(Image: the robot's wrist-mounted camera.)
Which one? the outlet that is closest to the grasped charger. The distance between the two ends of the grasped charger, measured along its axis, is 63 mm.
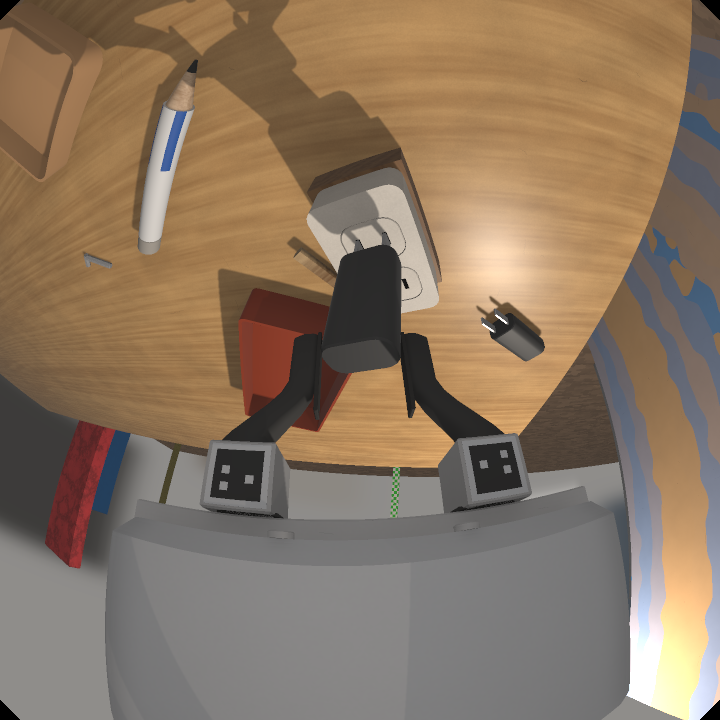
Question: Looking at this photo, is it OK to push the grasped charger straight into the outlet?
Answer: Yes. It's lined up and straight, so push it straight in.
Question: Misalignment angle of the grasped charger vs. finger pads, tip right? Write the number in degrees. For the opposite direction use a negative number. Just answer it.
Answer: +7
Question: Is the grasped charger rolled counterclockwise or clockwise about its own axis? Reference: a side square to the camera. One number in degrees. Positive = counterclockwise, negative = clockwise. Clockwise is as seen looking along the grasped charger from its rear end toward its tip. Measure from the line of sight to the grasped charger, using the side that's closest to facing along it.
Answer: +27
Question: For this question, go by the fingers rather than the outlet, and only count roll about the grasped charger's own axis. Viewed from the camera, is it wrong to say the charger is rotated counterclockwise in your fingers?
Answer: No
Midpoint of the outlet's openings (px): (373, 242)
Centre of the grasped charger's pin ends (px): (373, 241)
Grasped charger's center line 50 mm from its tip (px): (363, 325)
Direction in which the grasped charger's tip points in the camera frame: [0.09, -0.82, 0.56]
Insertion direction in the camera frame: [0.09, -0.82, 0.56]
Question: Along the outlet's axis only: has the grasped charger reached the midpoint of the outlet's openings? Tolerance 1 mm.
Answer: Yes
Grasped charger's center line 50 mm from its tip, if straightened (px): (363, 325)
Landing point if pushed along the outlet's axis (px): (373, 241)
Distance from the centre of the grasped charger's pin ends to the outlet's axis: 0.2 mm
